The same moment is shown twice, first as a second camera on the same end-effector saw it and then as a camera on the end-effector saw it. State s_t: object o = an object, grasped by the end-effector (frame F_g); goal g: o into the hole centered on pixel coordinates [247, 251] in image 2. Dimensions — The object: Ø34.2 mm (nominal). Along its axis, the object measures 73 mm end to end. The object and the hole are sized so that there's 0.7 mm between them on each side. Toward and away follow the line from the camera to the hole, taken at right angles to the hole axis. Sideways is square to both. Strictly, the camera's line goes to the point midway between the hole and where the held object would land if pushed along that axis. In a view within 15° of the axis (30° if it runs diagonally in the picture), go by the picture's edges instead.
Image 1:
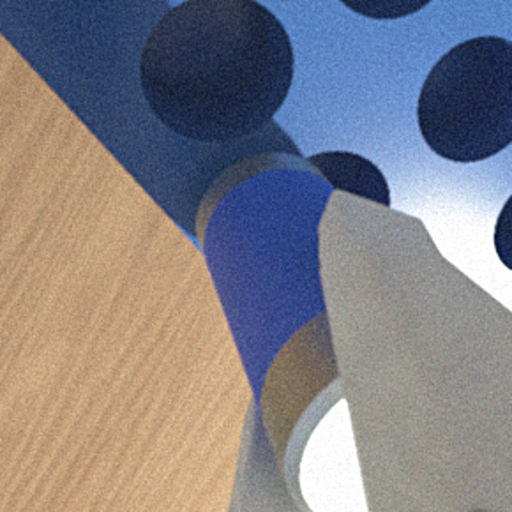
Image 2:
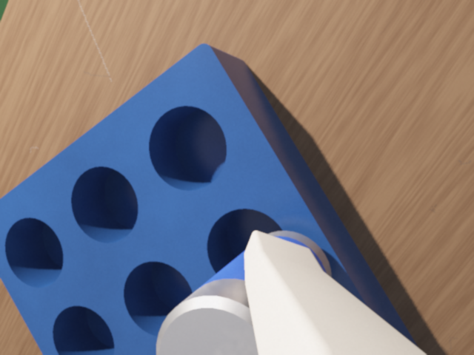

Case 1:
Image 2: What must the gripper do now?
Swing the object's tail end 2° right, pivoting on its leading end. Shift the object 18.1 mm left and 5.6 mm up in the image. Then slide it straight in.

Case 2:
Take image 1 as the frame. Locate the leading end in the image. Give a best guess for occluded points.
(263, 212)

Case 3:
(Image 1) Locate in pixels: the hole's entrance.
(327, 213)

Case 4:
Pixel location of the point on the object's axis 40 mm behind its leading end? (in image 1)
(320, 313)

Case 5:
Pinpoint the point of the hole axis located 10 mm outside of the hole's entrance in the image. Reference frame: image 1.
(340, 232)

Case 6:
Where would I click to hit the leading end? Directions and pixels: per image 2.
(288, 272)

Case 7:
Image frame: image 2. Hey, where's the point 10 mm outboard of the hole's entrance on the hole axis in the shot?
(239, 258)

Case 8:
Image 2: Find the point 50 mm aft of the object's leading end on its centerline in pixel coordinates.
(247, 327)

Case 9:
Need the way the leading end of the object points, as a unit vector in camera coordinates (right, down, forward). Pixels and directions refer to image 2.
[0.34, -0.11, 0.93]

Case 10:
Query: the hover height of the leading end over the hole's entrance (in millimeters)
4.5 mm

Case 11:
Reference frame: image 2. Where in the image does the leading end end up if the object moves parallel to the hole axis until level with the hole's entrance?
(290, 268)

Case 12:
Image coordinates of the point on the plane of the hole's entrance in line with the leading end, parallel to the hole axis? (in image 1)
(259, 204)
